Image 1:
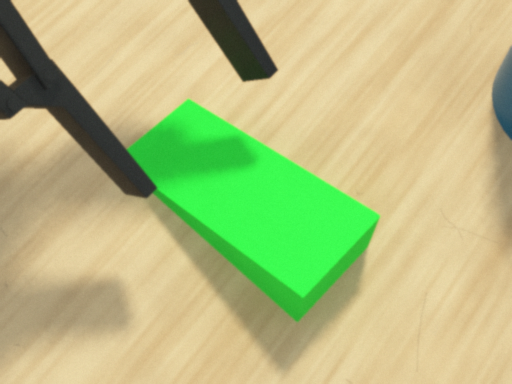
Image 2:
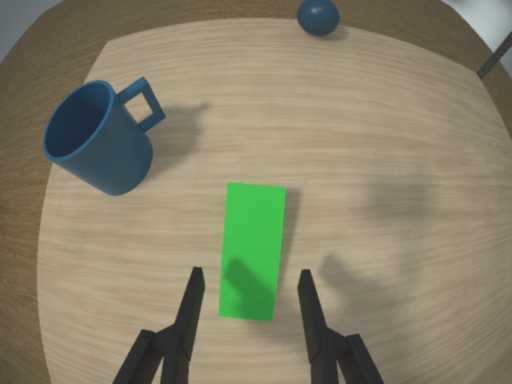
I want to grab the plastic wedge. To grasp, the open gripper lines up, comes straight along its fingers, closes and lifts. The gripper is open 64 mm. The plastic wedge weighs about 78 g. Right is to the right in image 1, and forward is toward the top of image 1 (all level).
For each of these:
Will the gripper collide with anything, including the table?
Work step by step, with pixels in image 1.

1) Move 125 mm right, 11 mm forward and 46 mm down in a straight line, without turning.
Path of the gripper's tip: (203, 130) to (481, 167)
Height above the table: 43 mm to -3 mm
After 49 mm, a finger hits the plastic wedge at (245, 204).
Answer: Yes
